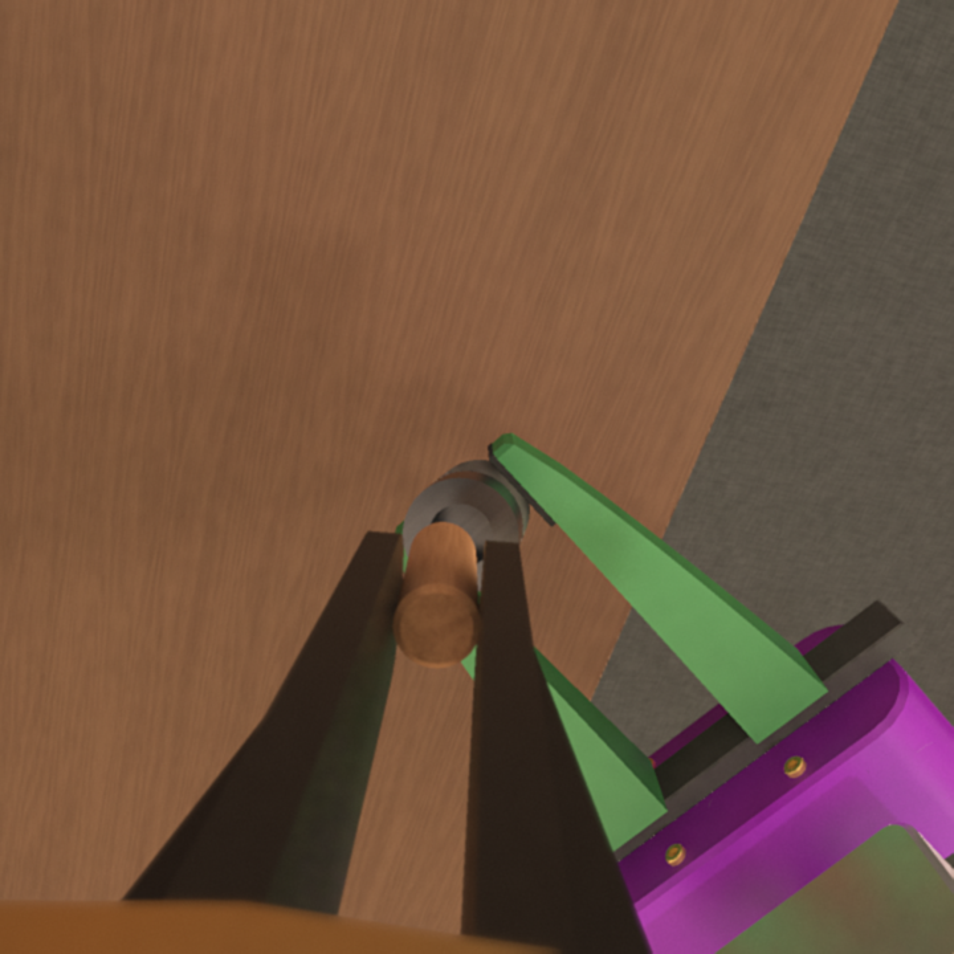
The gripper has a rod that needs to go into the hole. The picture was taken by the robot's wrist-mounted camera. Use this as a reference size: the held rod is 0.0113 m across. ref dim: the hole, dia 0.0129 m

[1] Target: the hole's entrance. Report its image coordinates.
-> [460, 536]

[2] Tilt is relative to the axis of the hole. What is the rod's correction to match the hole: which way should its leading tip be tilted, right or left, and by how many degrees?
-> Right, 8 degrees

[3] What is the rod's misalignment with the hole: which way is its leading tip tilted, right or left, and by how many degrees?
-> Left, 8 degrees

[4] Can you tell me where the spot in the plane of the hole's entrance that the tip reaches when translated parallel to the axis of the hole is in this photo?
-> [462, 527]

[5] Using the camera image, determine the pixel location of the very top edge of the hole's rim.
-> [460, 504]

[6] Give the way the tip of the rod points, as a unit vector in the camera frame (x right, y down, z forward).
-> [-0.02, -0.15, 0.99]

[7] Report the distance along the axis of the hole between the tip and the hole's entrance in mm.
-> Hard to tell when looking along the axis: roughly 9 to 28 mm. A side view would settle it.

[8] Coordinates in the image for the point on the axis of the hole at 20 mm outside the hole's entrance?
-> [444, 557]

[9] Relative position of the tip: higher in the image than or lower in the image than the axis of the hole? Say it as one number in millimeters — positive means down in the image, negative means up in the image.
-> -1.7

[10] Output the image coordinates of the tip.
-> [442, 553]

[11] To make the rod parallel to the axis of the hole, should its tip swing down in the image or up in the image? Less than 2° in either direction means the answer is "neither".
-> neither

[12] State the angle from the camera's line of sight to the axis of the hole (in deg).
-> 14°

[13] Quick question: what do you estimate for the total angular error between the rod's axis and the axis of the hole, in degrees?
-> 8°
